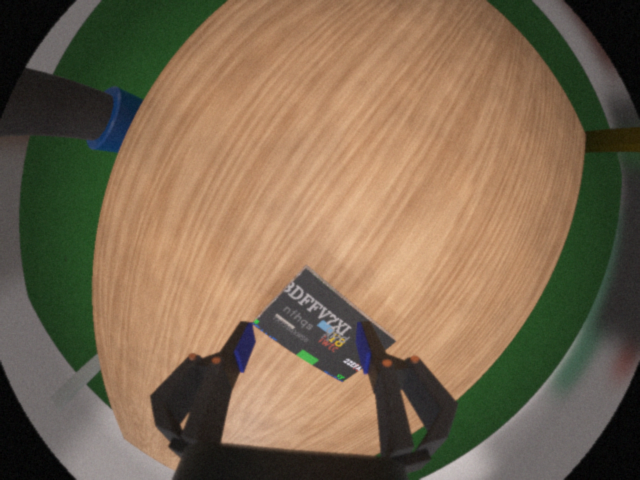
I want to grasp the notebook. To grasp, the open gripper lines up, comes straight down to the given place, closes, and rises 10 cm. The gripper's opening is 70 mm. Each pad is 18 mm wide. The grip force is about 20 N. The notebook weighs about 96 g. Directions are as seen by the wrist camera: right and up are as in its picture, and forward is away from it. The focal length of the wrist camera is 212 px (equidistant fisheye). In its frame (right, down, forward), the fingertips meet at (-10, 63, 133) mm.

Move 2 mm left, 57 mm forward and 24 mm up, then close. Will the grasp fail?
Yes

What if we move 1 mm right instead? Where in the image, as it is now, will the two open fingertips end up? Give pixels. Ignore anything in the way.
(256, 332) and (358, 332)

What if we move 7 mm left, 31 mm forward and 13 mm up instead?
(255, 301) and (341, 301)

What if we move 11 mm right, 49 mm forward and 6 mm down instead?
(282, 316) and (359, 315)

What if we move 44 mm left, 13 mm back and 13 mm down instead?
(194, 347) and (289, 358)

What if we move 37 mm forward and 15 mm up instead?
(265, 297) and (349, 297)

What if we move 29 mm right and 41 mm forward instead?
(301, 314) and (381, 311)

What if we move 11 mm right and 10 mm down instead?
(270, 345) and (370, 343)

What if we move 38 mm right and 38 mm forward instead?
(310, 315) and (391, 311)
